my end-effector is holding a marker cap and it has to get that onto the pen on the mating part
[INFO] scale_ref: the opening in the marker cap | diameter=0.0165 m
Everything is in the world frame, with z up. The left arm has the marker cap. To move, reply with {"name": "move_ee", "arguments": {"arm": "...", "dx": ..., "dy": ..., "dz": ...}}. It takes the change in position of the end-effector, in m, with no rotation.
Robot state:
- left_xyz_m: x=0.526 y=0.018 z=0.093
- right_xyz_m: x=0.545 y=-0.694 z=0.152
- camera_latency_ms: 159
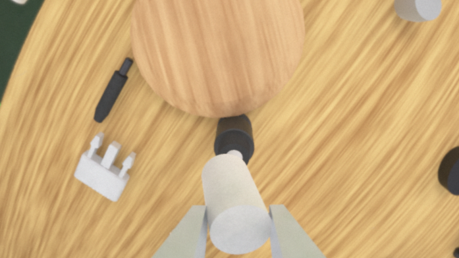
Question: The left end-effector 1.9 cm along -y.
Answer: {"name": "move_ee", "arguments": {"arm": "left", "dx": 0.000, "dy": -0.019, "dz": 0.000}}
